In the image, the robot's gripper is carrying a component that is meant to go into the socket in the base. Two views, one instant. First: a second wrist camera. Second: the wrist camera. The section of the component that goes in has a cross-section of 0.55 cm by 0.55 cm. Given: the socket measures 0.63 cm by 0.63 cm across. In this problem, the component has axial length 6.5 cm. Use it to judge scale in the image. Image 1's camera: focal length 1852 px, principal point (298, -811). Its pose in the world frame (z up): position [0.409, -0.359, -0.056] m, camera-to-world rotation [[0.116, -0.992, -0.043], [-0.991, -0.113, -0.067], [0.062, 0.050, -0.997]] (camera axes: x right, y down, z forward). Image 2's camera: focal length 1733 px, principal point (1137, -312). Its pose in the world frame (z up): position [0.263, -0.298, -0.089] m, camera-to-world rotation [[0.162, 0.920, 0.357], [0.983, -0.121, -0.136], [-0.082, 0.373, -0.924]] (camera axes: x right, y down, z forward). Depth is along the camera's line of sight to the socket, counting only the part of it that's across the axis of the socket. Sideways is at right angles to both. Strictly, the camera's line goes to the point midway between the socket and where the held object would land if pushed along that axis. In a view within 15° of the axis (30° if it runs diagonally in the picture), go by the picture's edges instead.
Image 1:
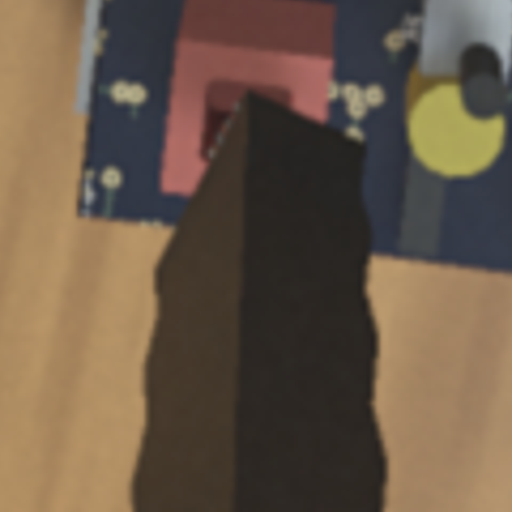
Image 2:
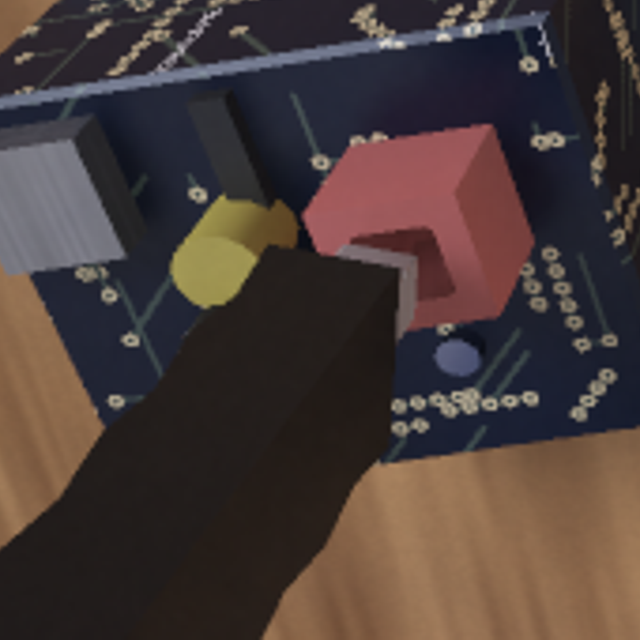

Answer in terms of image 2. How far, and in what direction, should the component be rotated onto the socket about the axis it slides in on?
20 degrees counterclockwise

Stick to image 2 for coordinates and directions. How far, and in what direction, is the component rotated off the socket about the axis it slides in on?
20 degrees clockwise

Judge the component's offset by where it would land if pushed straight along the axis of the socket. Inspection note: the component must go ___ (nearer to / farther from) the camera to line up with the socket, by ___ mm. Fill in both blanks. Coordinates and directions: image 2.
Nearer to, 0.7 mm

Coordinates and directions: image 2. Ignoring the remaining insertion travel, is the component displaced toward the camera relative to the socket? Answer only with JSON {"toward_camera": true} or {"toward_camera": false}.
{"toward_camera": false}

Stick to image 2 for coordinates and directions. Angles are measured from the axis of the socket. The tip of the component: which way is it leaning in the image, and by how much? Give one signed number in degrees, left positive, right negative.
-5°

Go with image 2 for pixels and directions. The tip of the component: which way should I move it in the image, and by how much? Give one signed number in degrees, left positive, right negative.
5°

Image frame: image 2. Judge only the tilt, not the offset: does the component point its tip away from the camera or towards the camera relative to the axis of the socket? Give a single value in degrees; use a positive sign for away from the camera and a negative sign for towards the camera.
1

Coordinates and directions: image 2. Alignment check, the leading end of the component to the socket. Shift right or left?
right

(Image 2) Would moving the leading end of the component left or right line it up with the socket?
right
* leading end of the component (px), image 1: (261, 138)
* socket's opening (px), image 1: (246, 125)
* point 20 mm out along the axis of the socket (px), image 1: (224, 305)
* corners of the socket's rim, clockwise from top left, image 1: (207, 77), (294, 88), (285, 173), (198, 162)
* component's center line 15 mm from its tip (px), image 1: (257, 289)
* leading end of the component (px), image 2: (379, 280)
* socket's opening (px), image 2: (402, 266)
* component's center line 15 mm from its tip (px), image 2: (268, 428)
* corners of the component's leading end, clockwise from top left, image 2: (343, 240), (420, 254), (415, 319), (340, 305)
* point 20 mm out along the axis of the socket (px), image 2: (278, 486)
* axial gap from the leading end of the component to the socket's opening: 1.3 mm
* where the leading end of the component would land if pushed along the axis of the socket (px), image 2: (386, 268)
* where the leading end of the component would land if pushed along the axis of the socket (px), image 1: (262, 128)
